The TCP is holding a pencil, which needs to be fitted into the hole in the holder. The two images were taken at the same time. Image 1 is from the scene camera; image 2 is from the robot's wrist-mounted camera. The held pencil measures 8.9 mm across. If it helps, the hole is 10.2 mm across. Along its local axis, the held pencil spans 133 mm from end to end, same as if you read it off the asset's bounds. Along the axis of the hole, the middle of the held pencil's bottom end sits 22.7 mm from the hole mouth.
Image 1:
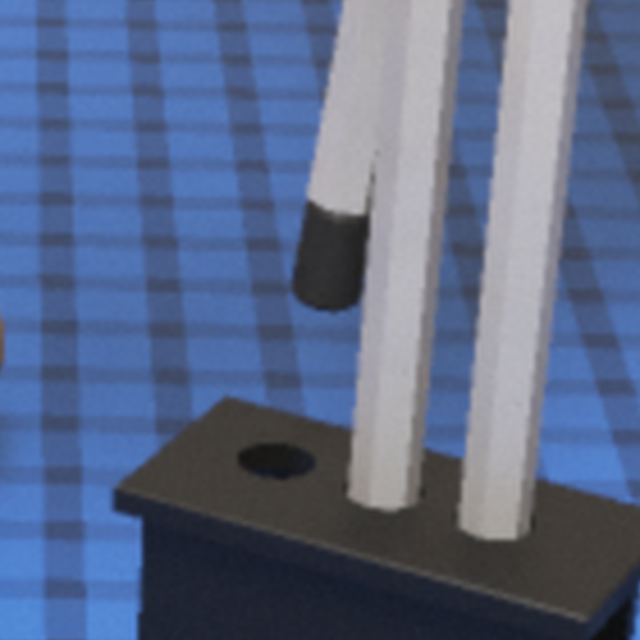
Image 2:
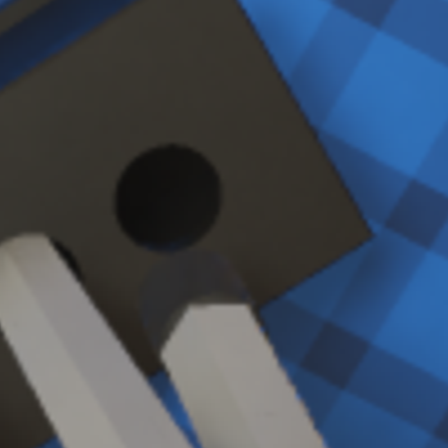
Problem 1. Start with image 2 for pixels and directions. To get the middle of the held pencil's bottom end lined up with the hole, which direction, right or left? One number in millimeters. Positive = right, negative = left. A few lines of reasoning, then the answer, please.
Leading end at [187, 294], hole at [168, 198]
Gap along the axis ≈ 22.7 mm
Pushed straight in, it lands at [141, 239]
Its miss has a component of 24.6 px left
Scale that way ≈ 10.65 px/mm
Offset = 24.6 / 10.65 = 2.3 mm
Answer: 2.3

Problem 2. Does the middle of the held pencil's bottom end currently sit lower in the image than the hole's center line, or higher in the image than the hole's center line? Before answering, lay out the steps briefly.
Leading end at [187, 294], hole at [168, 198]
Gap along the axis ≈ 22.7 mm
Pushed straight in, it lands at [141, 239]
Its miss has a component of 40.9 px toward the bottom of the picture
Scale that way ≈ 10.65 px/mm
Offset = 40.9 / 10.65 = 3.8 mm
Answer: lower

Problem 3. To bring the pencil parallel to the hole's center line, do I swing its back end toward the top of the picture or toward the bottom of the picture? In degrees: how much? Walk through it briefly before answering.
Leading end at [187, 294]
30 mm back along its center line: [255, 430]
If it were straight, that would be at [264, 384]
The difference has a component of 46.9 px toward the bottom of the picture
At about 12.93 px/mm, that's 46.9 / 12.93 = 3.6 mm
Its back end leans asin(3.6 / 30) = 7° that way, so its leading end points toward the top of the picture
Answer: 7° up

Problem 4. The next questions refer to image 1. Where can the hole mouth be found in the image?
[276, 460]

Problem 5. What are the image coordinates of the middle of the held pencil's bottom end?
[323, 301]

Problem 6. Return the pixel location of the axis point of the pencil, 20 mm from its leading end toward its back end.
[352, 150]

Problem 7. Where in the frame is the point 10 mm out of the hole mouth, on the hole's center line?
[281, 390]

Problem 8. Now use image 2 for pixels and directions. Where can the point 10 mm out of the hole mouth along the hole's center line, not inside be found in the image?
[188, 220]

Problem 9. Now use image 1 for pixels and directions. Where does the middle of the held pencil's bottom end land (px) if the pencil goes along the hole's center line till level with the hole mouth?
[311, 463]
